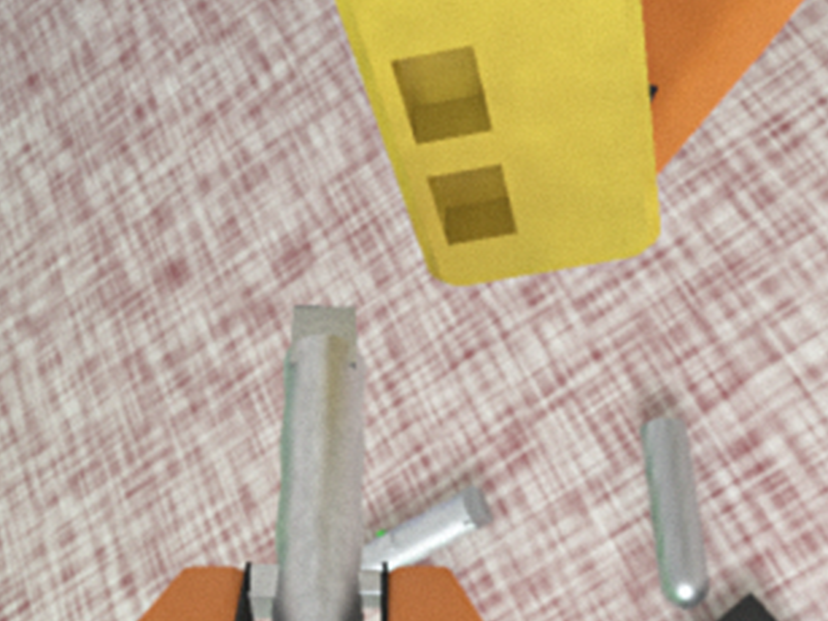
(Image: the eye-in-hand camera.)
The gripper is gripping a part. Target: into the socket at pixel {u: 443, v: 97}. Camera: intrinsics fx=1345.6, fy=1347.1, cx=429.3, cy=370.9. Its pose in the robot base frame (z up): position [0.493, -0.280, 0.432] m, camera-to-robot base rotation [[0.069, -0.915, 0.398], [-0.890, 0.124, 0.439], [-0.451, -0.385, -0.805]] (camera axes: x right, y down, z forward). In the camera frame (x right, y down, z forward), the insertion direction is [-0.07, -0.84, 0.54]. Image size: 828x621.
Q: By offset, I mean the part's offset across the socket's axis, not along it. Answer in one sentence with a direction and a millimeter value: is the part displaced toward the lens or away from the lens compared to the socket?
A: It is displaced 39.4 mm away from the lens.

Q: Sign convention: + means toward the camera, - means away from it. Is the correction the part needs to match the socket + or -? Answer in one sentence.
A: The correction is +.

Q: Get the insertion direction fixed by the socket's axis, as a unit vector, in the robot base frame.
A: [0.98, 0.19, -0.08]

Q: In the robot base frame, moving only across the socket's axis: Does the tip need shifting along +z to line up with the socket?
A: Yes

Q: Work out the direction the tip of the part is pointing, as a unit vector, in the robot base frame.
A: [0.98, 0.15, -0.11]

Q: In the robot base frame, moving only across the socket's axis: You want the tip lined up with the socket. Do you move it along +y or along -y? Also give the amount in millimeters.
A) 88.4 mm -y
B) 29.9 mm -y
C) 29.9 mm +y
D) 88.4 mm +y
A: B

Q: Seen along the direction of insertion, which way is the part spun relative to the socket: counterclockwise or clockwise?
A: It's spun clockwise.

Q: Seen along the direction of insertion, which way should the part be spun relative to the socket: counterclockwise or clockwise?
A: It should be spun counterclockwise.

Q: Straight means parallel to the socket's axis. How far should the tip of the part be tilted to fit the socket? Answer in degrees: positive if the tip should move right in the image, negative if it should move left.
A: -3°

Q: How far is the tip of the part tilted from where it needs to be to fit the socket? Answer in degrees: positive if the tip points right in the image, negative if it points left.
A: +3°
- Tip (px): [326, 332]
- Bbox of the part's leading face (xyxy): [294, 305, 355, 357]
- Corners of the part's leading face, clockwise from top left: [294, 305], [354, 305], [355, 357], [298, 357]
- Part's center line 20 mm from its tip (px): [321, 473]
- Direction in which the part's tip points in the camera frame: [-0.02, -0.84, 0.54]

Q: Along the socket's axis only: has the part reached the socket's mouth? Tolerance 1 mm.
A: Yes
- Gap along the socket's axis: 0.9 mm
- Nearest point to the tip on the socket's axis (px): [443, 103]
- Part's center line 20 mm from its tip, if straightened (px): [330, 473]
